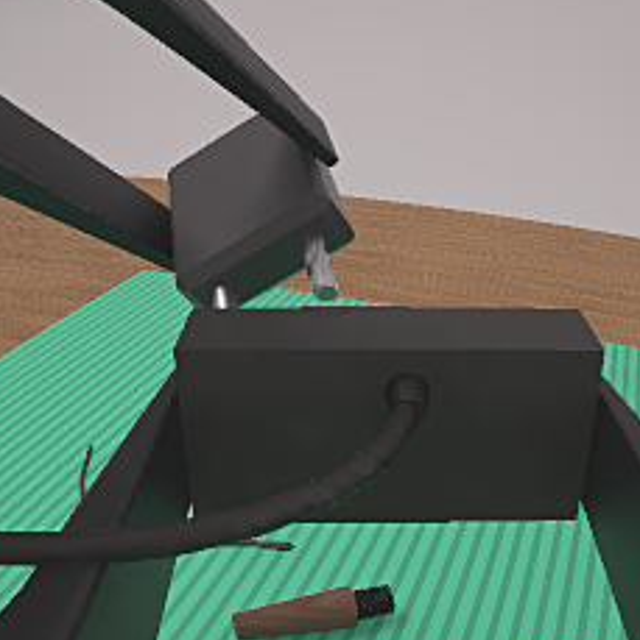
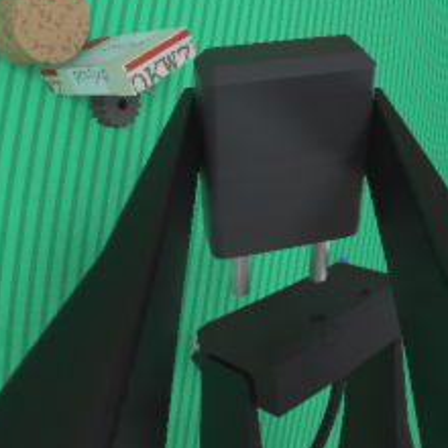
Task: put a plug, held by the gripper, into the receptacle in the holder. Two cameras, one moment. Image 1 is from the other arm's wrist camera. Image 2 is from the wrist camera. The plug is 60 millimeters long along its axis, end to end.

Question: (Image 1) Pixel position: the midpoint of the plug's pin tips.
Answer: (278, 321)
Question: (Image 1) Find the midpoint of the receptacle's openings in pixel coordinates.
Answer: (401, 341)
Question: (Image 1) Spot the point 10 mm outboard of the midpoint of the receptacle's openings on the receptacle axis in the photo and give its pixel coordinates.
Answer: (397, 315)
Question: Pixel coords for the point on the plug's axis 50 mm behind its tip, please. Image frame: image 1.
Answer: (245, 172)
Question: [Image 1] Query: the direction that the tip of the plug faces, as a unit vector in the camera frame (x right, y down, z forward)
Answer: [0.21, 0.72, -0.66]
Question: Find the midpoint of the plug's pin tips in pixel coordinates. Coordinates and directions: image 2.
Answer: (279, 284)
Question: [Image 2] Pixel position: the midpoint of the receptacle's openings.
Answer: (339, 304)
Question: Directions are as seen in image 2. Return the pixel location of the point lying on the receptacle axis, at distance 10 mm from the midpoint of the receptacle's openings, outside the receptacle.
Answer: (338, 270)
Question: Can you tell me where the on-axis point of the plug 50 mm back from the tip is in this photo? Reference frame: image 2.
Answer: (284, 97)
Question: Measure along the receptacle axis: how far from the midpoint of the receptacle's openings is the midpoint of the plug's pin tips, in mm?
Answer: 12.6 mm
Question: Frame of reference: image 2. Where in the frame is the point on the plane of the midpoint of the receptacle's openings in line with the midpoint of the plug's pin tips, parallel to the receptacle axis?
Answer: (282, 330)
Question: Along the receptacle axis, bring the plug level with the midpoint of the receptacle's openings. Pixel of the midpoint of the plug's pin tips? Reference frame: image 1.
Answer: (271, 353)
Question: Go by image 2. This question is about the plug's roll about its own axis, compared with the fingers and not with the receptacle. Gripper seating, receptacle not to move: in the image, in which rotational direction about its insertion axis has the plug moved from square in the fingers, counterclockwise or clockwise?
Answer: Counterclockwise
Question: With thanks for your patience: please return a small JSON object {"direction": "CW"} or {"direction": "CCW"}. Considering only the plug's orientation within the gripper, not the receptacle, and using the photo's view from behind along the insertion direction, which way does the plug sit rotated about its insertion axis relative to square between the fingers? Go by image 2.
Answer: {"direction": "CCW"}
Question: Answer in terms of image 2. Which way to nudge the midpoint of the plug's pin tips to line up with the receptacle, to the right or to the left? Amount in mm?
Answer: Right, 14.8 mm
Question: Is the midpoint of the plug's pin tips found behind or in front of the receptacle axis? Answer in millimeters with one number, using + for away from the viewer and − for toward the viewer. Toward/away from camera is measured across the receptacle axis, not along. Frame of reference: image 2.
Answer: -13.3
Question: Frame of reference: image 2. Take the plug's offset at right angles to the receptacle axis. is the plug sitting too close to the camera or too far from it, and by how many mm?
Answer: too close to the camera, 13.3 mm
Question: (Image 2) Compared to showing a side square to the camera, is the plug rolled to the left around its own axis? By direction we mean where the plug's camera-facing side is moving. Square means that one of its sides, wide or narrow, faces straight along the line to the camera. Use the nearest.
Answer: No
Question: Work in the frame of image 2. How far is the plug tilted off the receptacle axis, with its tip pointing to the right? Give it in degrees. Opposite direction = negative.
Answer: -5
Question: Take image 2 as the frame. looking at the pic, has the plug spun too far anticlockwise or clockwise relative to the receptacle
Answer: clockwise
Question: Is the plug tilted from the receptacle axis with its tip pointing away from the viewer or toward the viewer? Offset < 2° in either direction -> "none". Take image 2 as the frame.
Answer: Away
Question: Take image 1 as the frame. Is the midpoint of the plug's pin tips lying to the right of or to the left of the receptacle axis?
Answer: Left
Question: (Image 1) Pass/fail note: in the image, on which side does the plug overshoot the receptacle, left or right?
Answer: Left
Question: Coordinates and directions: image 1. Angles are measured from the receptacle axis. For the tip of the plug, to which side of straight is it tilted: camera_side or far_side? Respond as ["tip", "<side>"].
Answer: ["tip", "far_side"]
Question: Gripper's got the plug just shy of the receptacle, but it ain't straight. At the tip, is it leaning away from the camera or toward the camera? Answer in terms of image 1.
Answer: Away
